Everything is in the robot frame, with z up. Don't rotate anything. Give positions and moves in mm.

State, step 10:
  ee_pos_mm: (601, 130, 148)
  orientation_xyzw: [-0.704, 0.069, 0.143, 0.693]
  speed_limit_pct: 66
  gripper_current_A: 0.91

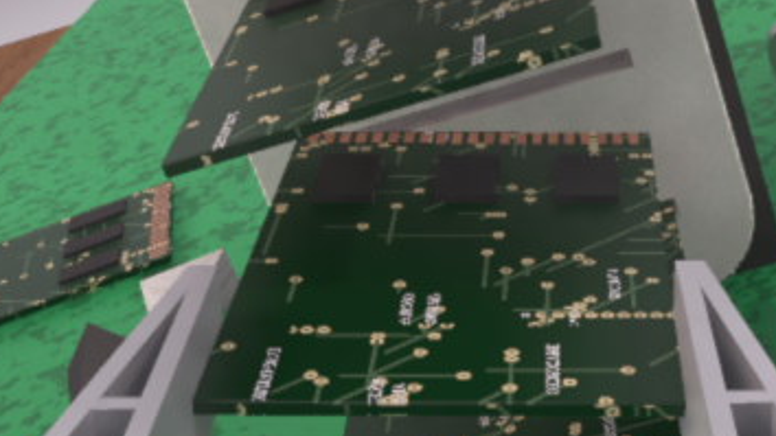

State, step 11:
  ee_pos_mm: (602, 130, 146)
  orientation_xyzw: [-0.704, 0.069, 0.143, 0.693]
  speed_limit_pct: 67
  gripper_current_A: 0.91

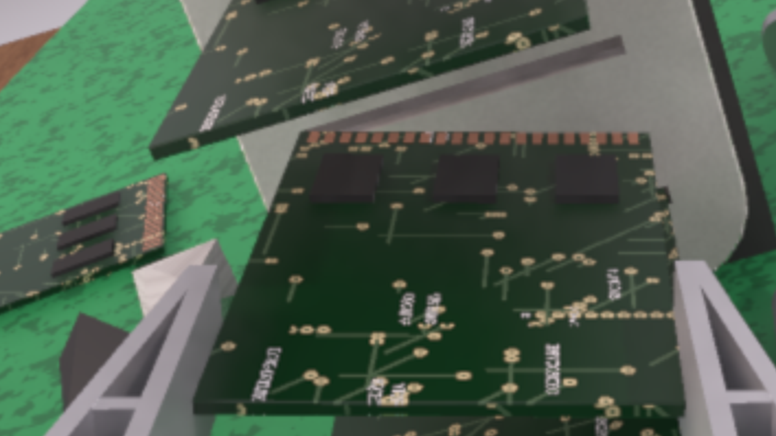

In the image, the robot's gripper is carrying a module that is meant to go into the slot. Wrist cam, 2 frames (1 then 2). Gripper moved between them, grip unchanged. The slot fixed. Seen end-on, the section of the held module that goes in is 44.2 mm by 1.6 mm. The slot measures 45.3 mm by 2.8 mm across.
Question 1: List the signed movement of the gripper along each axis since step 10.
(1, 0, -2)
